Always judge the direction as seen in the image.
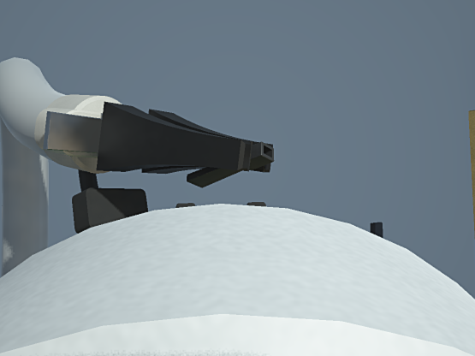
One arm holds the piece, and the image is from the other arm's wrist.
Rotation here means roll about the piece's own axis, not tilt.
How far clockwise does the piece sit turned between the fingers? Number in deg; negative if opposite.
18
